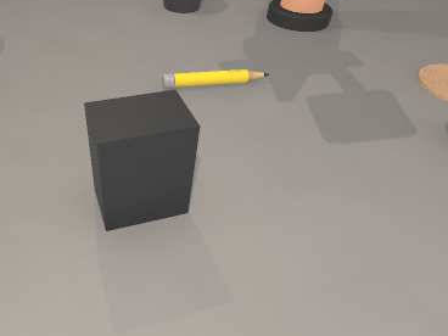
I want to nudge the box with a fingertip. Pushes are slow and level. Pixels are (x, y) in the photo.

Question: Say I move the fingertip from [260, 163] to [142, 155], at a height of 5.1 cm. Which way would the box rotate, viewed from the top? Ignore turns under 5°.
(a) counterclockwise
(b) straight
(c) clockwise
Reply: c
